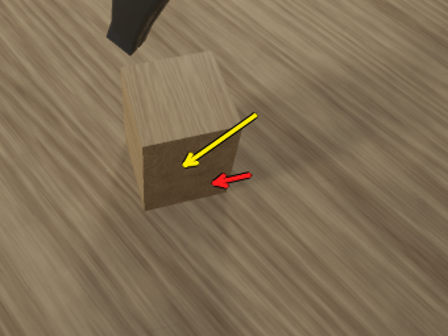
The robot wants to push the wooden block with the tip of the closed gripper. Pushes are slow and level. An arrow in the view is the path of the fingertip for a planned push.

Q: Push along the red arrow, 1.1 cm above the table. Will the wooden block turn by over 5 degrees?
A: Yes.
